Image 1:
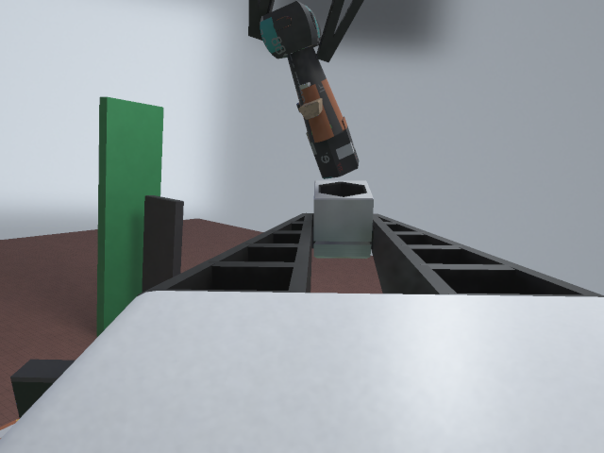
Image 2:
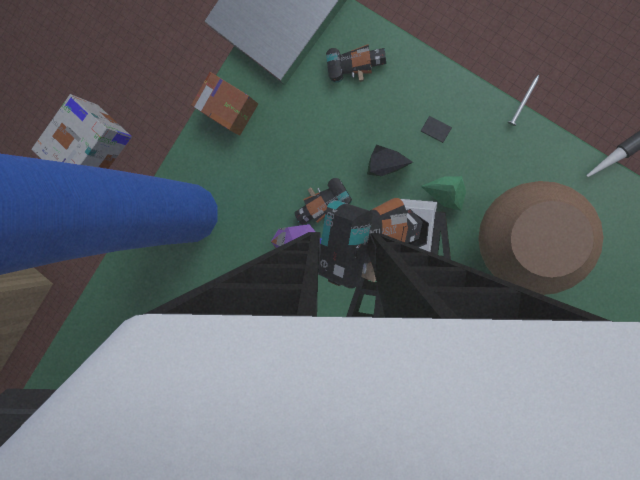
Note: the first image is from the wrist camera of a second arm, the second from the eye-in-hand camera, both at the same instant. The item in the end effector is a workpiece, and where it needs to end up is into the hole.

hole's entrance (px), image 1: [342, 188]
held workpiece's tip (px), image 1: [341, 171]
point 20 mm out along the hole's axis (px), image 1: [343, 135]
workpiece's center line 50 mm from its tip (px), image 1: [295, 37]
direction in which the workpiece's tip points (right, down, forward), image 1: [0.35, 0.88, 0.32]
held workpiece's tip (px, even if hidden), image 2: [407, 225]
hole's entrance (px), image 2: [408, 231]
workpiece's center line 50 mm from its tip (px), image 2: [347, 243]
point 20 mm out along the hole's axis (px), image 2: [403, 241]
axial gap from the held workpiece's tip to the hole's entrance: 0.59 cm
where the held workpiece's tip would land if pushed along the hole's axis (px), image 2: [409, 223]
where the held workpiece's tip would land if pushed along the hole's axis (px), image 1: [340, 185]
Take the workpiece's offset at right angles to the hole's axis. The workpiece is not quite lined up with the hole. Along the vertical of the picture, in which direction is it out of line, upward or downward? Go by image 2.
Upward
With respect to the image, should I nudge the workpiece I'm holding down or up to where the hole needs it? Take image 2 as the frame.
down
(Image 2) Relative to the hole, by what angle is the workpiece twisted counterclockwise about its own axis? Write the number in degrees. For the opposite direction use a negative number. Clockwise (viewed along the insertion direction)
-7
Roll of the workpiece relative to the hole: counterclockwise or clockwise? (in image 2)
clockwise
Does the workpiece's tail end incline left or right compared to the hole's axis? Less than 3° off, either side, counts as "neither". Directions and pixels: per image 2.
left
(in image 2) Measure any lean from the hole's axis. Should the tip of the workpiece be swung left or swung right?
It should be swung left.
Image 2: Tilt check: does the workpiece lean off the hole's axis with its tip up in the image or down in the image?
down
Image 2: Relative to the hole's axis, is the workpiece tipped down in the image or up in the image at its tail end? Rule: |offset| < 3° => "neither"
neither
